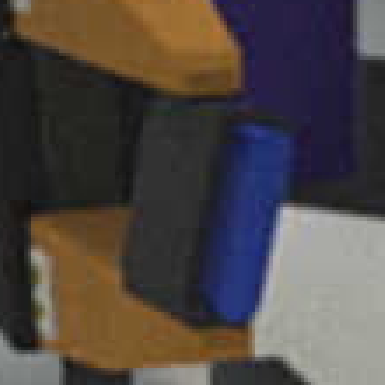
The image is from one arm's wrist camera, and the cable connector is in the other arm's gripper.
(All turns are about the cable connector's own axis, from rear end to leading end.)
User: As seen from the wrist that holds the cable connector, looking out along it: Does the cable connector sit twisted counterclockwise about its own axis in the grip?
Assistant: Yes
